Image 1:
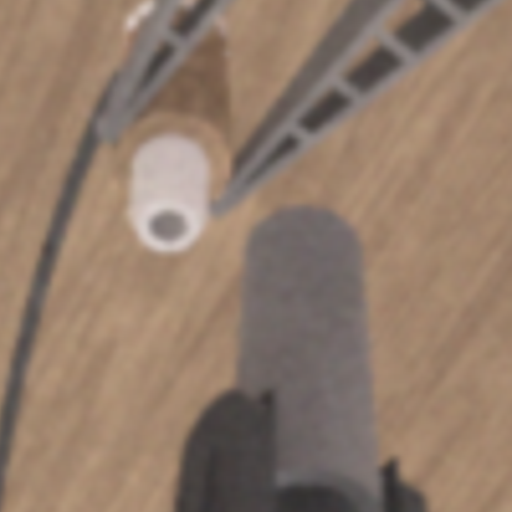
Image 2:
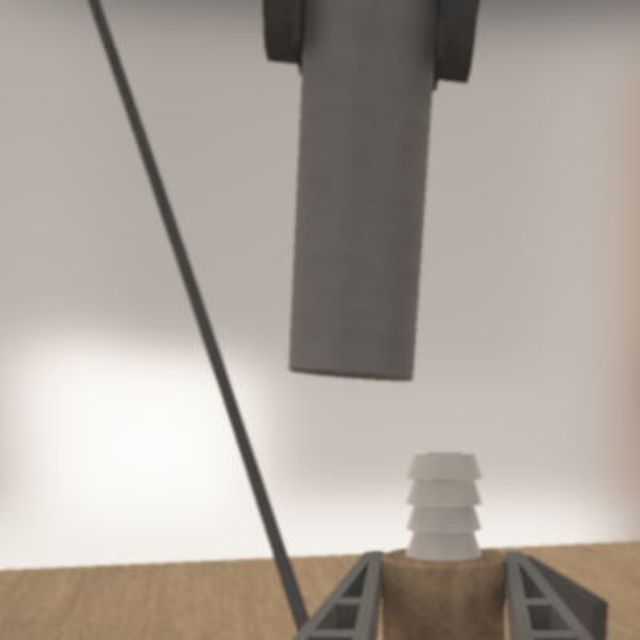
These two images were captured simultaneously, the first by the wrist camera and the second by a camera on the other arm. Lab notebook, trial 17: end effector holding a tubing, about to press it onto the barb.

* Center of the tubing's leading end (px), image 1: (303, 254)
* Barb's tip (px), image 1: (168, 226)
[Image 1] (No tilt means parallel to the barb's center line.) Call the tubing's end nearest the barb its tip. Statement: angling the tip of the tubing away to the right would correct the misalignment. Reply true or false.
false
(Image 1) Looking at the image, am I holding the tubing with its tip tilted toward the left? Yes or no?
No
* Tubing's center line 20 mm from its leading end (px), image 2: (359, 230)
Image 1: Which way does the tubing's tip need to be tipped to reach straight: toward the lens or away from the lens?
Toward the lens, by 2°.
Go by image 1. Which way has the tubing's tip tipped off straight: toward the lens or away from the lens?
Away from the lens, by 2°.
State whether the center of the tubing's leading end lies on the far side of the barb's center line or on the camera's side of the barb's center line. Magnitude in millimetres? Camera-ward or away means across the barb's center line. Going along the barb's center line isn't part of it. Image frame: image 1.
2.6 mm to the camera's side
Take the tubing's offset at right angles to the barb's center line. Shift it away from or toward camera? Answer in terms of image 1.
Away
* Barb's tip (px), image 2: (444, 453)
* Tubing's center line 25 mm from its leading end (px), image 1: (304, 365)
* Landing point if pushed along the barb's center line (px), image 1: (298, 208)
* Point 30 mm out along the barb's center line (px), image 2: (444, 260)
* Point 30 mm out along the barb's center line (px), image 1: (163, 355)
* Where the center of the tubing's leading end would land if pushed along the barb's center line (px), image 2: (352, 458)
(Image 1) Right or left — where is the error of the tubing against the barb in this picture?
Right
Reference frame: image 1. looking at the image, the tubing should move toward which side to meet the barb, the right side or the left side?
the left side
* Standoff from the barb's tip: 11.7 mm
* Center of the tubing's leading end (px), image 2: (351, 376)
